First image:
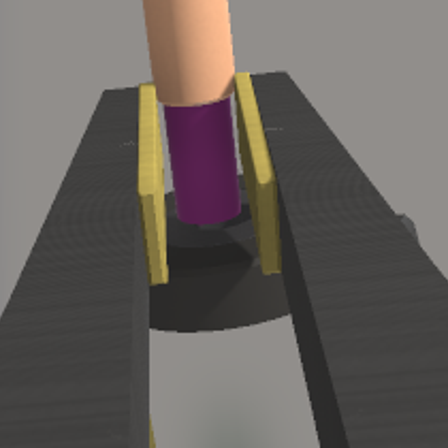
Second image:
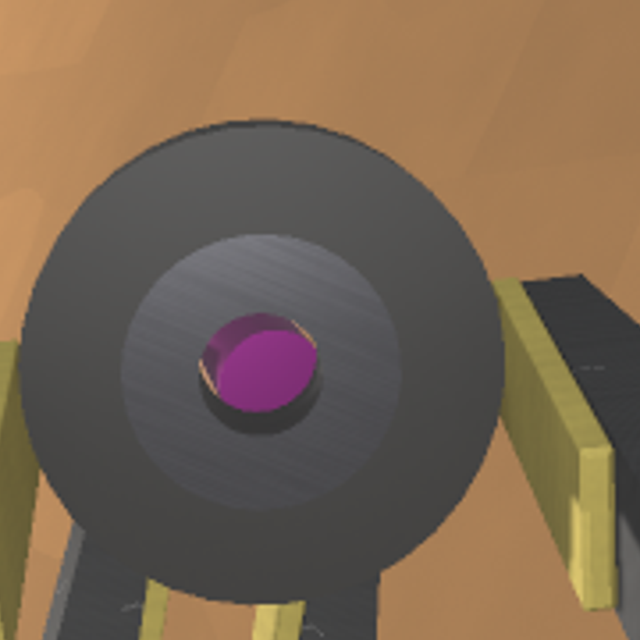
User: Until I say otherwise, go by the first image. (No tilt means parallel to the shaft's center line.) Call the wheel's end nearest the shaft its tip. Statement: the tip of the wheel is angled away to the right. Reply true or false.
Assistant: false
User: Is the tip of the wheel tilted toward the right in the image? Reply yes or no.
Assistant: no
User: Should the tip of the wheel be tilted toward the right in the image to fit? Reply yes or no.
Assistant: yes
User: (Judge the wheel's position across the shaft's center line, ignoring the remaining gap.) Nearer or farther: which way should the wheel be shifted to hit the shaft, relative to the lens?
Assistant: Nearer
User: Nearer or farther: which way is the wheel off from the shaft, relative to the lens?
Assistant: Farther
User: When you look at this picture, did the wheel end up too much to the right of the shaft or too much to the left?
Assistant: right
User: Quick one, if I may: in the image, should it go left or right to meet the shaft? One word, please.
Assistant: left
